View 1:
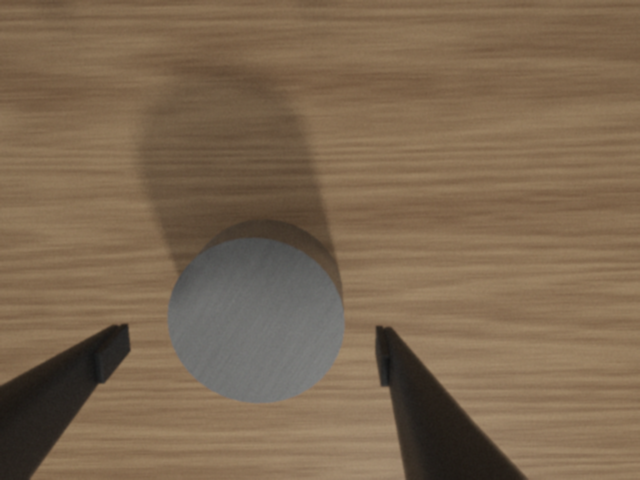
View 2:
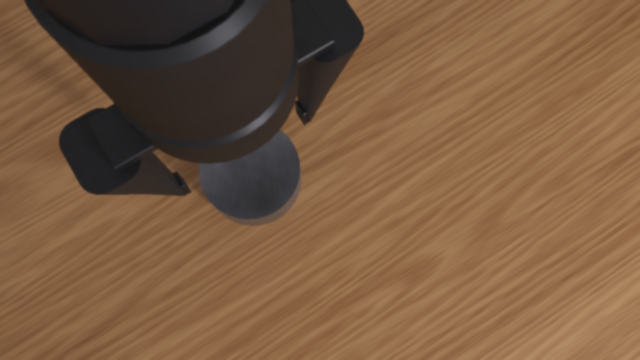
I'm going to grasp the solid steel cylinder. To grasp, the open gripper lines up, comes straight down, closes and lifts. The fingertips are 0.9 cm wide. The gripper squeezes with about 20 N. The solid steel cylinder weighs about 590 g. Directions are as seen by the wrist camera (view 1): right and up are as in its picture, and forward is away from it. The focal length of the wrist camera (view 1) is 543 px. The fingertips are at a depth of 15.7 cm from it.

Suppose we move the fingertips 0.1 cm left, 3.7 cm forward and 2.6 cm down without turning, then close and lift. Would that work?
No.
